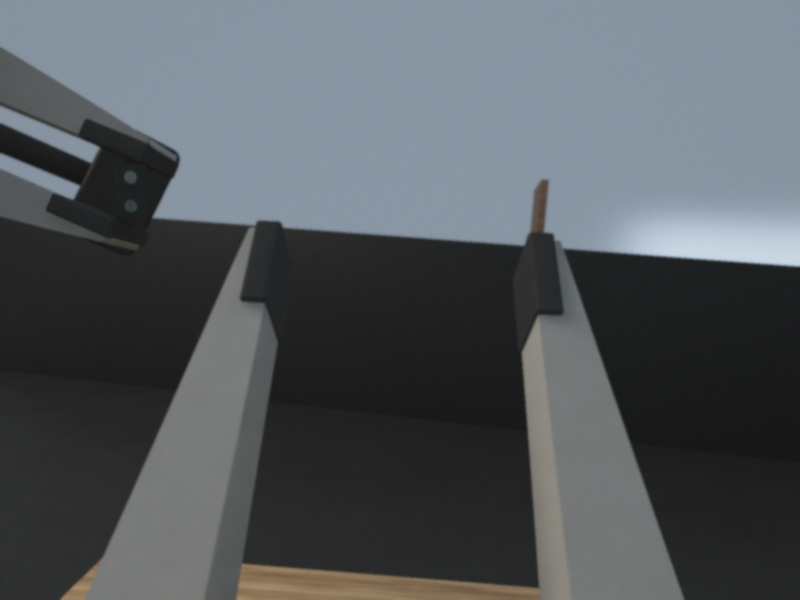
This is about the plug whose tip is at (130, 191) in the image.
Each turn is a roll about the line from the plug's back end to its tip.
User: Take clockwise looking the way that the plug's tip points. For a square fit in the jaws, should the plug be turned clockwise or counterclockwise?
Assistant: Counterclockwise
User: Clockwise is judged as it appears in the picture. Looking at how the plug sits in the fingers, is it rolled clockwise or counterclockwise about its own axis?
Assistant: Counterclockwise
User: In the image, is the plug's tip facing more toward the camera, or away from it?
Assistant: Toward
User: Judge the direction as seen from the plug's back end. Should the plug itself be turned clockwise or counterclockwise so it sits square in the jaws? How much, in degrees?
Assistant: 22 degrees counterclockwise
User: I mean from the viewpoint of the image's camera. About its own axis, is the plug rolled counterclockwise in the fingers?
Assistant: Yes
